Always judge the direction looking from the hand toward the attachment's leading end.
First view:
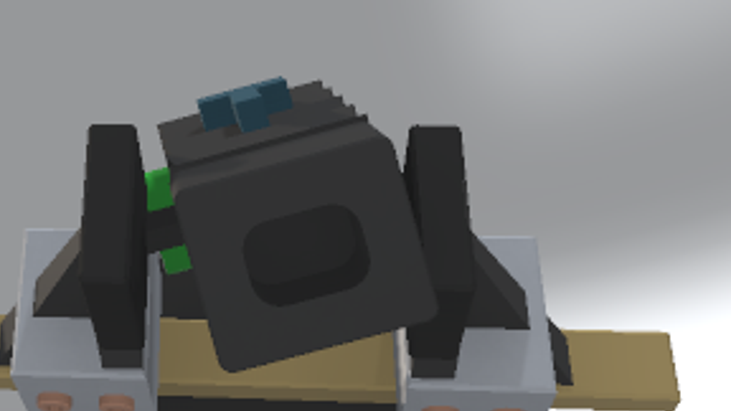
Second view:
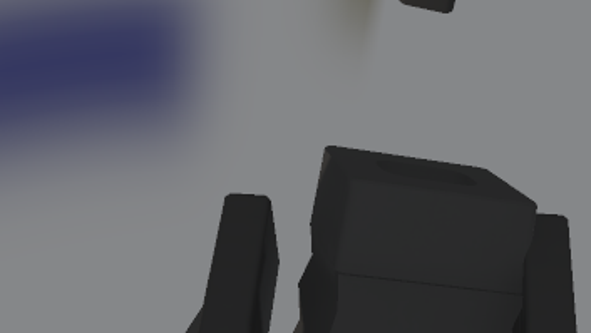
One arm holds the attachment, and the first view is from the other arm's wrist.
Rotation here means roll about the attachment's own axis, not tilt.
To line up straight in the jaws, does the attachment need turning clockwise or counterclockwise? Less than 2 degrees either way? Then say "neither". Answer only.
counterclockwise
